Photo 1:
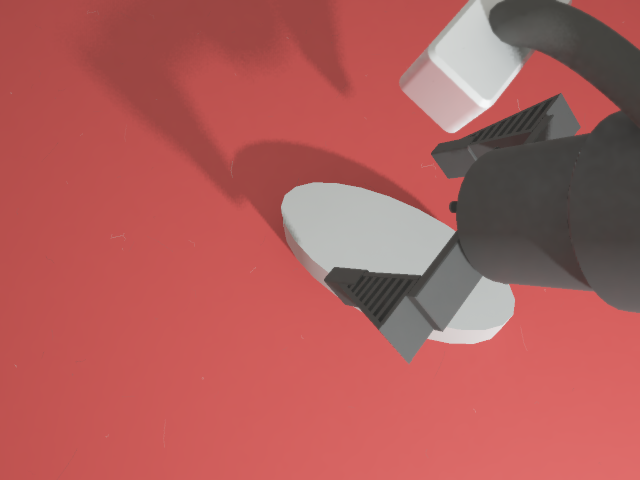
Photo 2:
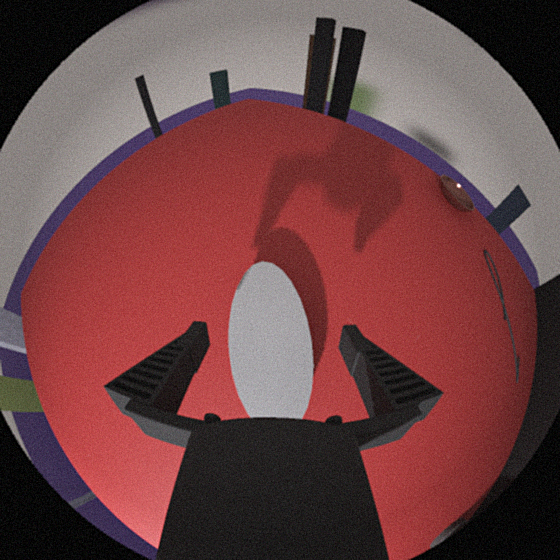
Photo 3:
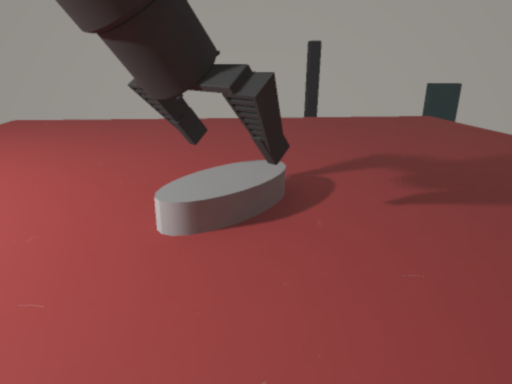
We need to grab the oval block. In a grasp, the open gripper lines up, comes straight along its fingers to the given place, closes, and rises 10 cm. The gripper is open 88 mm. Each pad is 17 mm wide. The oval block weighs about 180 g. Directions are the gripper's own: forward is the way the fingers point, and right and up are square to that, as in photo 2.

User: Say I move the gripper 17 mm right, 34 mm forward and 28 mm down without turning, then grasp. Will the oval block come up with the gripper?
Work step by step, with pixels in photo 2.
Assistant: Open fingertips: (243, 340) and (341, 341)
Their height above the table: 10 mm
Way in: a finger hits the oval block at (231, 369).
Answer: No.
